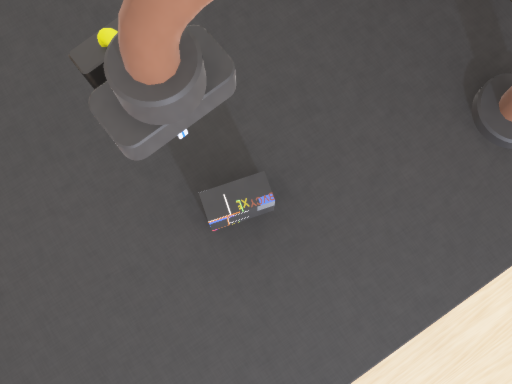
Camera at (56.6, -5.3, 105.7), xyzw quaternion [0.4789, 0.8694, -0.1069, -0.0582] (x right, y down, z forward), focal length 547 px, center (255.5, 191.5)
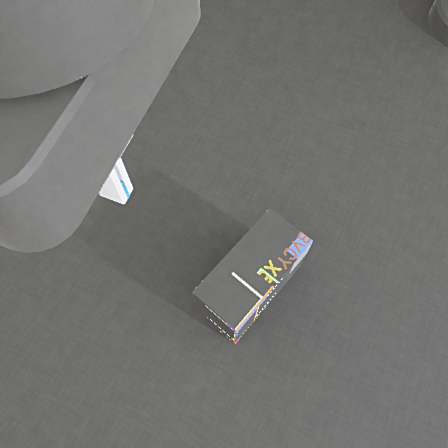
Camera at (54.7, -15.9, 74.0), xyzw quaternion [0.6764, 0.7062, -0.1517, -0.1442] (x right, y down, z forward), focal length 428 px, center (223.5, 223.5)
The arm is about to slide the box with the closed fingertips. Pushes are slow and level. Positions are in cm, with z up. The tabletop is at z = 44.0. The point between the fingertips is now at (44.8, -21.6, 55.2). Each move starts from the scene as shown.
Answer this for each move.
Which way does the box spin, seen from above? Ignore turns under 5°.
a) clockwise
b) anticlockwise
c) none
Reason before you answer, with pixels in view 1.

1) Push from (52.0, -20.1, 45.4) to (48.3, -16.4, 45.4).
Center of mass: (237, 201)
Path: (167, 220) to (212, 209)
The line of the push goes through the center of mass.
That leaves almost no lever to turn it.
Answer: c

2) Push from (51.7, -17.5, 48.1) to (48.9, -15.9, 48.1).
Center of mass: (237, 201)
Path: (184, 225) to (211, 211)
Looking along the push, its line passes 0.1 cm left of the center of mass.
That leaves almost no lever to turn it.
Answer: c

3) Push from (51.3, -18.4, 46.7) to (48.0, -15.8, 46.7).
Center of mass: (237, 201)
Path: (181, 220) to (217, 208)
The line of the push goes through the center of mass.
That leaves almost no lever to turn it.
Answer: c

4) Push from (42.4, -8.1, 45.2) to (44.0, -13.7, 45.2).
Center of mass: (237, 201)
Path: (302, 205) to (253, 191)
Looking along the push, its line passes 1.9 cm right of the center of mass.
Pushing on the right turns it counterclockwise.
Answer: b

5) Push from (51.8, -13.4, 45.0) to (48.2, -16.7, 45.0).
Center of mass: (237, 201)
Path: (218, 250) to (211, 208)
Looking along the push, its line passes 3.1 cm left of the center of mass.
Pushing on the left turns it clockwise.
Answer: a

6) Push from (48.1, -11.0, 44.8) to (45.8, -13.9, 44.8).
Center of mass: (237, 201)
Path: (254, 234) to (243, 204)
Looking along the push, its line passes 0.7 cm right of the center of mass.
Pushing on the right turns it counterclockwise.
Answer: b
